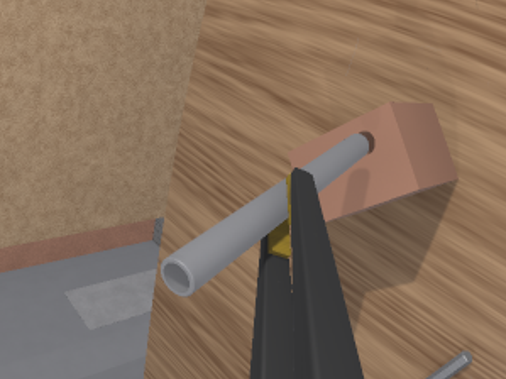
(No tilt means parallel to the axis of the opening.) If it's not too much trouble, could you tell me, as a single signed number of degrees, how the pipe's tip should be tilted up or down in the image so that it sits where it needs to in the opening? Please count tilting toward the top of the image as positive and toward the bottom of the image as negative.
-13°

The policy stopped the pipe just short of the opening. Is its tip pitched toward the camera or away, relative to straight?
Its tip is pitched away from the camera.

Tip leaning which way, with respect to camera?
Away from the camera.

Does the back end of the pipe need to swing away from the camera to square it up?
Yes

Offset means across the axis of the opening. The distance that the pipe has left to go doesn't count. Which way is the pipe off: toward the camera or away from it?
Toward the camera, 3.1 mm.

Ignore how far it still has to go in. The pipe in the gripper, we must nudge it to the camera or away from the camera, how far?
Away from the camera, 3.1 mm.

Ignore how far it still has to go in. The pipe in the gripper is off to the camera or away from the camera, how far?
To the camera, 3.1 mm.
